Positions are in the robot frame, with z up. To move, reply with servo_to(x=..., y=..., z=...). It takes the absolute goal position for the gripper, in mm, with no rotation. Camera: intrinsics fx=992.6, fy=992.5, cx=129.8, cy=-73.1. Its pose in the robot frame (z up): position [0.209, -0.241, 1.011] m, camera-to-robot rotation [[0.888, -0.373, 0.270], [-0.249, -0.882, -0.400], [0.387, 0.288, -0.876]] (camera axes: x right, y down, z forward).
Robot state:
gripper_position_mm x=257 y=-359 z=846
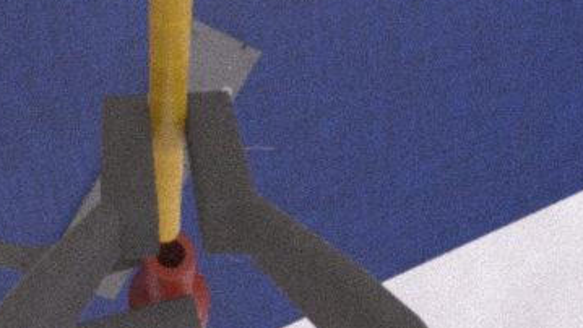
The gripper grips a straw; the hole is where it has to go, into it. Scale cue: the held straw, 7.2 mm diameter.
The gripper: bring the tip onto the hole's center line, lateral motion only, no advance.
servo_to(x=258, y=-360, z=847)
